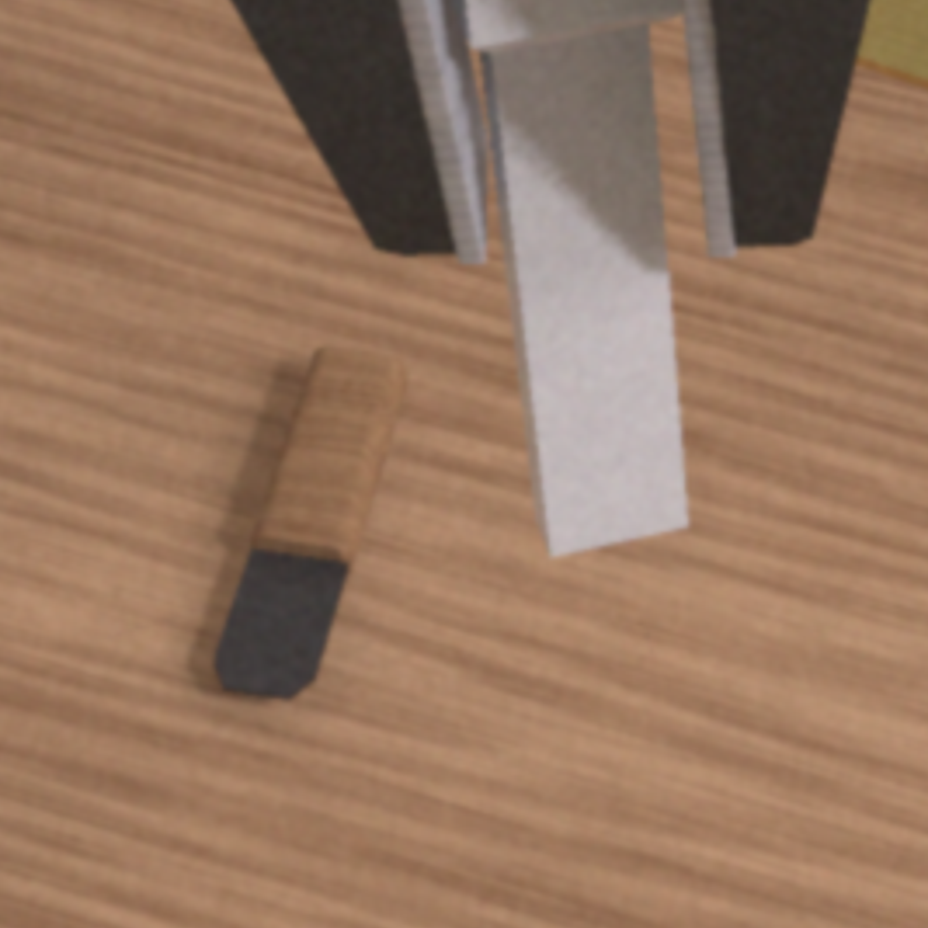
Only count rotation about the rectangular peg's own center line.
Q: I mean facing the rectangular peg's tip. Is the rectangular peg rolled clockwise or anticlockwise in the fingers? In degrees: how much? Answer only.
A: 18° clockwise
